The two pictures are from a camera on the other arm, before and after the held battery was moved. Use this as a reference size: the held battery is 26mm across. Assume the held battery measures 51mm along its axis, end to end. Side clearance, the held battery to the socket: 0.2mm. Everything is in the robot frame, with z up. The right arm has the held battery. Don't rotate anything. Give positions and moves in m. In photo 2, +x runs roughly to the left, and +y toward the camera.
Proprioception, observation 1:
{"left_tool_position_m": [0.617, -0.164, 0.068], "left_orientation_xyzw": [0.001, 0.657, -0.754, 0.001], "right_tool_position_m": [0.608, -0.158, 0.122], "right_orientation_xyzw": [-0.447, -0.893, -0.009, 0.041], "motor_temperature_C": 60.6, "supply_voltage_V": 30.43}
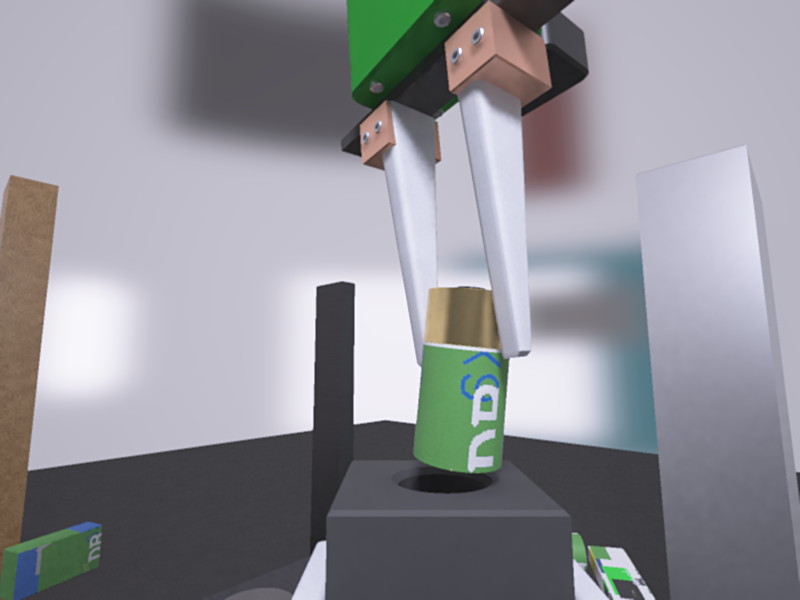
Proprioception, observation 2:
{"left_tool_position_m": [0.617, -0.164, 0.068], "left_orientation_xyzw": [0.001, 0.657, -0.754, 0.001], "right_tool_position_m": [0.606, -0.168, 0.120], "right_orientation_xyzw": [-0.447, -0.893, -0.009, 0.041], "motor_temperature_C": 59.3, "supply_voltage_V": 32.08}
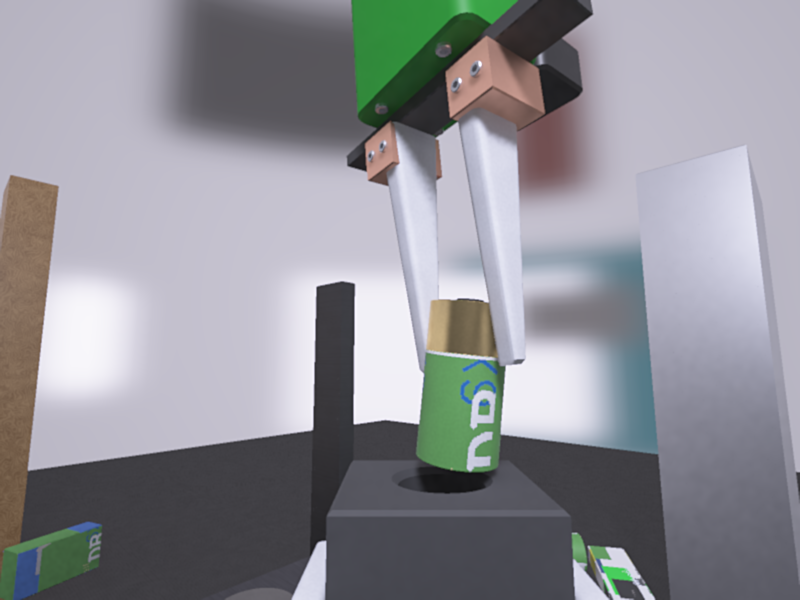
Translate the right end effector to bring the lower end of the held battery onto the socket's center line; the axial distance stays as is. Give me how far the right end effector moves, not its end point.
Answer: [0.006, 0.007, 0.000]
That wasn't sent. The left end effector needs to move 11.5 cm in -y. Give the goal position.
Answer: [0.617, -0.279, 0.068]
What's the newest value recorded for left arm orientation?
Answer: [0.001, 0.657, -0.754, 0.001]
